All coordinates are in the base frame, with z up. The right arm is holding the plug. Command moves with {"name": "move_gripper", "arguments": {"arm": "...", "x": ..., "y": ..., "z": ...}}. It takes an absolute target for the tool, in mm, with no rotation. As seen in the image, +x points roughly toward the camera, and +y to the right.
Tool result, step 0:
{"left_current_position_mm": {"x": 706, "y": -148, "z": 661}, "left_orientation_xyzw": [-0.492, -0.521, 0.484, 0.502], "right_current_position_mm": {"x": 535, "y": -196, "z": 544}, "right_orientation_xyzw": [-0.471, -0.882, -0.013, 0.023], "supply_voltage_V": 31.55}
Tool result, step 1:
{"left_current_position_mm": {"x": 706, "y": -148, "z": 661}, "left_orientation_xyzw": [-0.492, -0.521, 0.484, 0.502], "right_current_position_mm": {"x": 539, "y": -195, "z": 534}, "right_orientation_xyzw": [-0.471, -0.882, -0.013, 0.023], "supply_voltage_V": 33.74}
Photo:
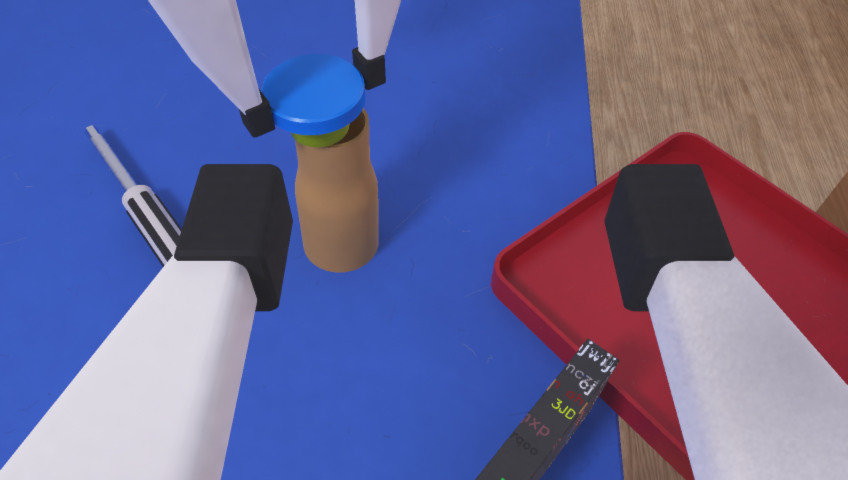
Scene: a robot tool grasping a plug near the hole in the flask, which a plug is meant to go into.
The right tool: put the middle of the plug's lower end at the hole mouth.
{"name": "move_gripper", "arguments": {"arm": "right", "x": 531, "y": -191, "z": 530}}
